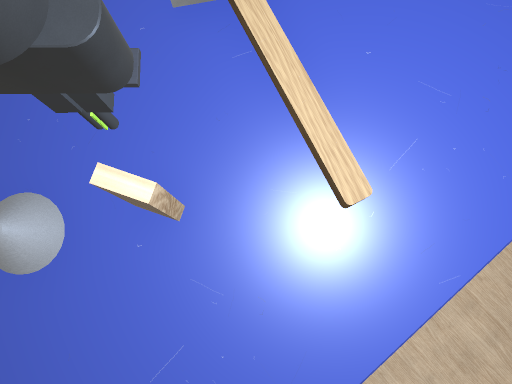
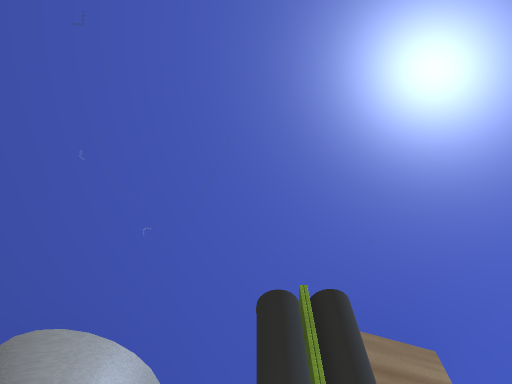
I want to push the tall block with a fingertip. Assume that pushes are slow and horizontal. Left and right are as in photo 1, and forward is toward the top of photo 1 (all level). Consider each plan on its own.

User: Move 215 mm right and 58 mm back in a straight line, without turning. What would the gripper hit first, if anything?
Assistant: Nothing

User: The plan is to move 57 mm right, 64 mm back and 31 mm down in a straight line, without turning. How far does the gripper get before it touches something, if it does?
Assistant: About 63 mm

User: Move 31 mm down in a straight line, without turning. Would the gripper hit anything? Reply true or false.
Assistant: false
